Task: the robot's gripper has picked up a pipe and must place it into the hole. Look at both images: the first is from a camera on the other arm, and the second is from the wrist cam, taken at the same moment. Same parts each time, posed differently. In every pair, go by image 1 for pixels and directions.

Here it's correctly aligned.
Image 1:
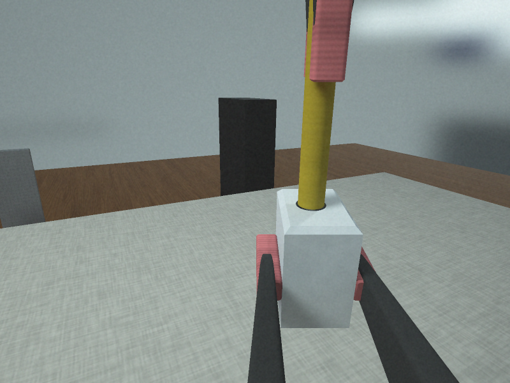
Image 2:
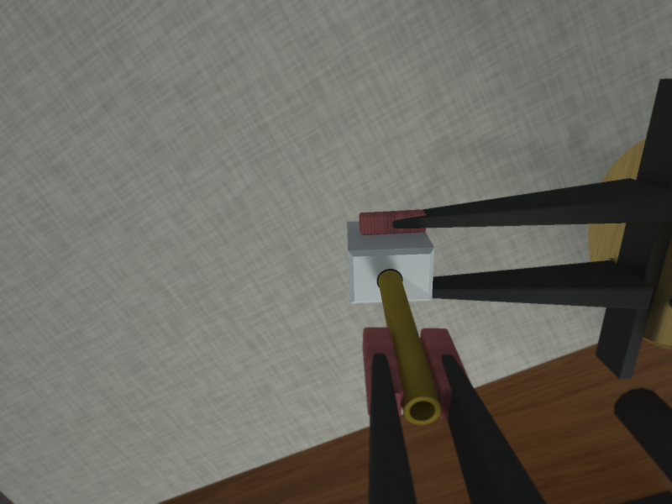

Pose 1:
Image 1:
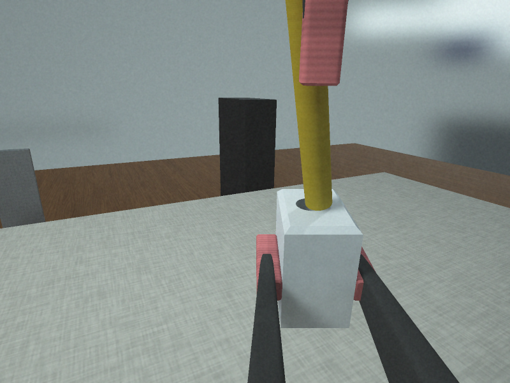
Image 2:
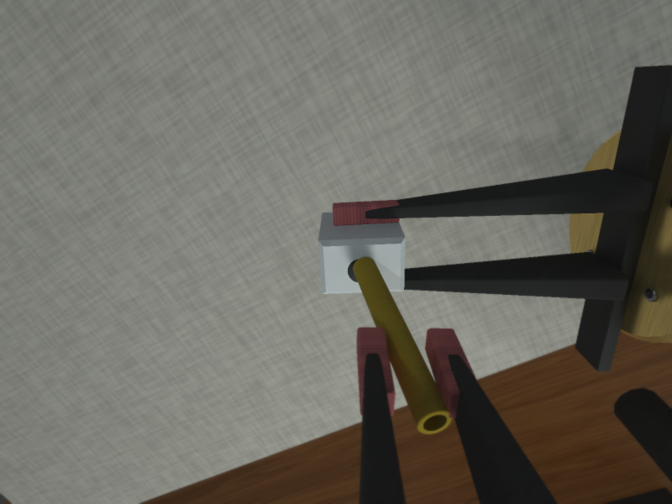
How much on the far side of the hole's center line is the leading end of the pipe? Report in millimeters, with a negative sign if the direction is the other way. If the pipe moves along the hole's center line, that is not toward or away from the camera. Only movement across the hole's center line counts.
-0.7
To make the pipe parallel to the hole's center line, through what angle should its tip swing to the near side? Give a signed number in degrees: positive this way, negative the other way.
13

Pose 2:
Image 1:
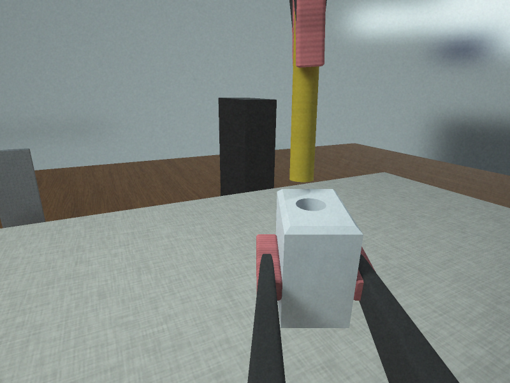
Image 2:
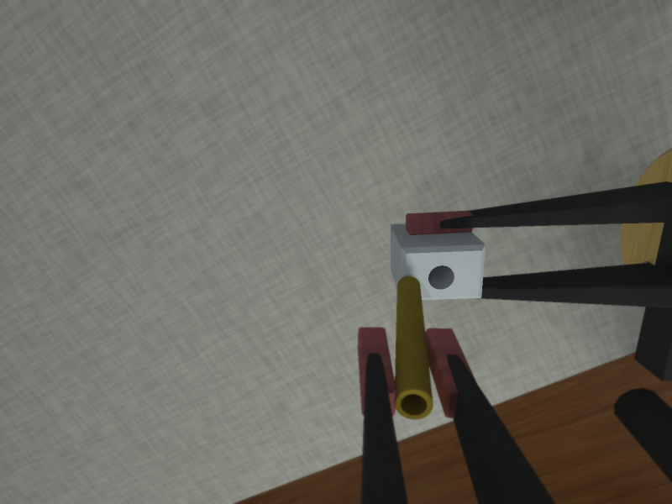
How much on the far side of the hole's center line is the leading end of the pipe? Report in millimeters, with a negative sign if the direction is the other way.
11.4
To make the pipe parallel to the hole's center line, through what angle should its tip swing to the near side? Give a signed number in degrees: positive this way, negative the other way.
-8

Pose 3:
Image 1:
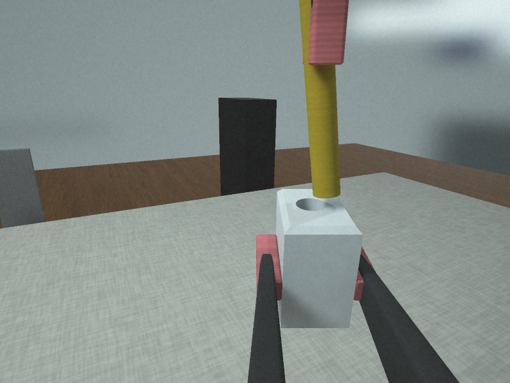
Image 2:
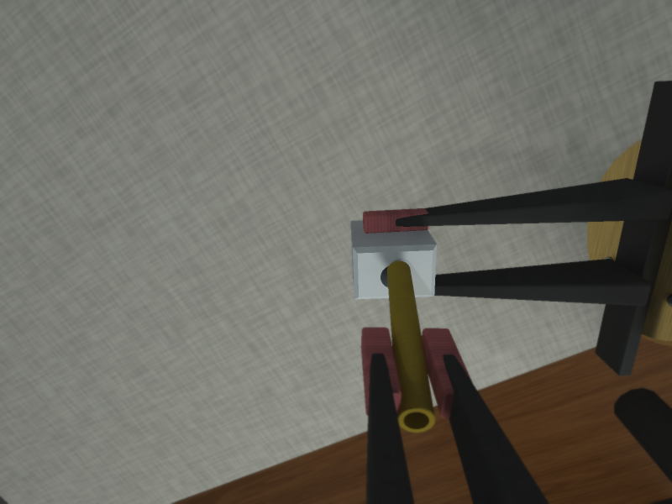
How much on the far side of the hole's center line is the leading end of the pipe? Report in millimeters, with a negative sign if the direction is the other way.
-0.4
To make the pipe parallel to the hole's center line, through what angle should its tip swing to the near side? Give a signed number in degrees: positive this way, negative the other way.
-2
